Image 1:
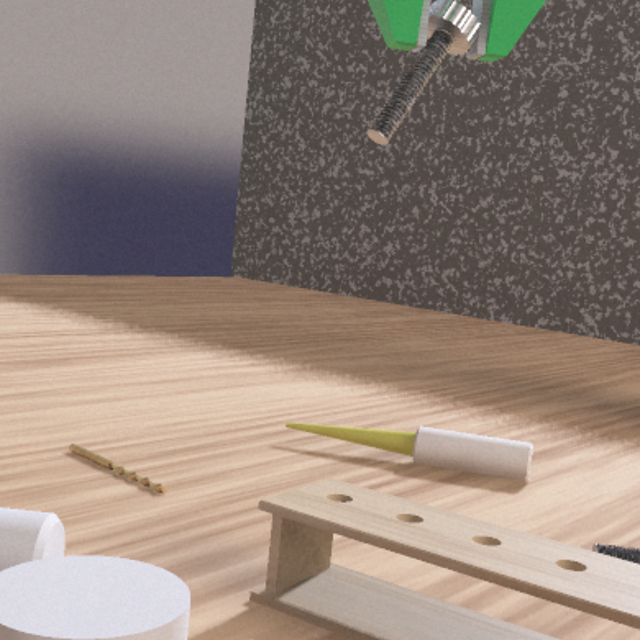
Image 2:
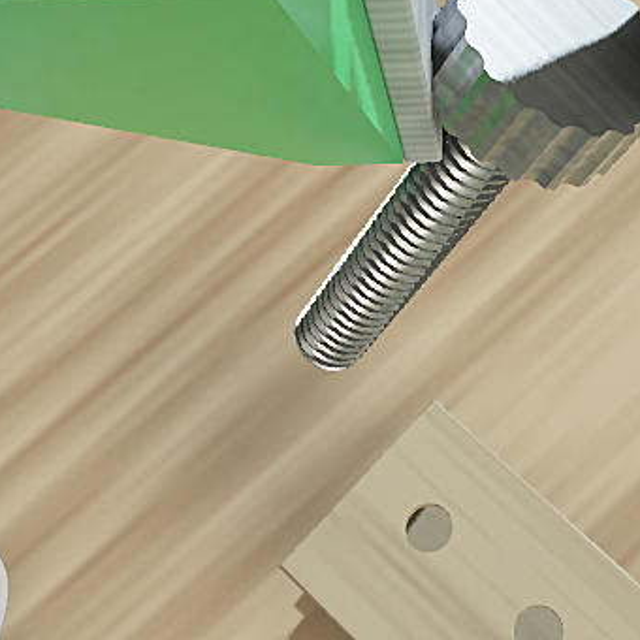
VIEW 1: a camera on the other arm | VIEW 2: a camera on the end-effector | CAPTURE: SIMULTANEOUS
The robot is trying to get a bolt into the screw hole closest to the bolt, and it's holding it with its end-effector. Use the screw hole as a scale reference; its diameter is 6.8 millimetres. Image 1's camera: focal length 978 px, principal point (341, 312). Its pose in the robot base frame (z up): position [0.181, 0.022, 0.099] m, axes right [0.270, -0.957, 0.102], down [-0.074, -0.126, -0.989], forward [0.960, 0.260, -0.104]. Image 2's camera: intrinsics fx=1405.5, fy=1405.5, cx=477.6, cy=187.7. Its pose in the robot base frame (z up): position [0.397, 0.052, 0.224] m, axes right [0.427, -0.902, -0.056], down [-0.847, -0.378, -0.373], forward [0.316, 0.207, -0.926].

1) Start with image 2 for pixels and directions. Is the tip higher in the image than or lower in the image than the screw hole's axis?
Higher
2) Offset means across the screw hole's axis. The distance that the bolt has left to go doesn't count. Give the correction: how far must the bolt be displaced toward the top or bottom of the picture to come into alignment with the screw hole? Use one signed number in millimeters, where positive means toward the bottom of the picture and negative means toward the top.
+1.3 mm
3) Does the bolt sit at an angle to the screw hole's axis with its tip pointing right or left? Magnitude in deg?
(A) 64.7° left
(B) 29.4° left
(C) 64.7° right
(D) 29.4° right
B
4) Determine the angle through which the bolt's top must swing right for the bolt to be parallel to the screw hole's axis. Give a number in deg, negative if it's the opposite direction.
-29.4
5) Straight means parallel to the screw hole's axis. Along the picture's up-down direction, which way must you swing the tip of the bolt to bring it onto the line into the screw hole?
Upward
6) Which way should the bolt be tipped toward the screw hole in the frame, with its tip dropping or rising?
rising
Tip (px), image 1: (376, 137)
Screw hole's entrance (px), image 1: (339, 497)
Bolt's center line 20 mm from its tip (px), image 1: (418, 75)
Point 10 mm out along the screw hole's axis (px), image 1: (343, 459)
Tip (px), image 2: (327, 339)
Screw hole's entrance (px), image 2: (428, 527)
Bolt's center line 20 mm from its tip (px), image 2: (433, 206)
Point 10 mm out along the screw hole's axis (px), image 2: (421, 516)
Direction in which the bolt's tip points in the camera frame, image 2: [-0.44, 0.54, 0.72]
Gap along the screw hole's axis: 91.1 mm
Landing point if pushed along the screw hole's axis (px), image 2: (428, 518)
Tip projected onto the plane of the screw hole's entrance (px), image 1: (338, 496)
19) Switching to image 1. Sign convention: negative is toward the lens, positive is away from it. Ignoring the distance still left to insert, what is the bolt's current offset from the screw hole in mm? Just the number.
1.2
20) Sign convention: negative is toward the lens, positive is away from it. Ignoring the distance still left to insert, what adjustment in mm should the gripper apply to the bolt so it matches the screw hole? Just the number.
-1.2
